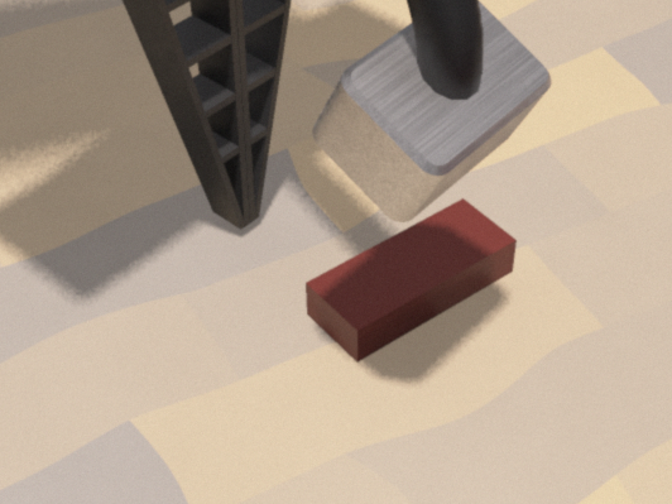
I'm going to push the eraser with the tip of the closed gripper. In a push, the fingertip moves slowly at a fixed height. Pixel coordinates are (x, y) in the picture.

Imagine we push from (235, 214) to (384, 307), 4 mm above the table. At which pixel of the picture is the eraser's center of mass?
(412, 277)

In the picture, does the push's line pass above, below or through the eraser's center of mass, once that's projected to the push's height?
Below it

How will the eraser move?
It slides, and turns counterclockwise by about 35° (seen from above).
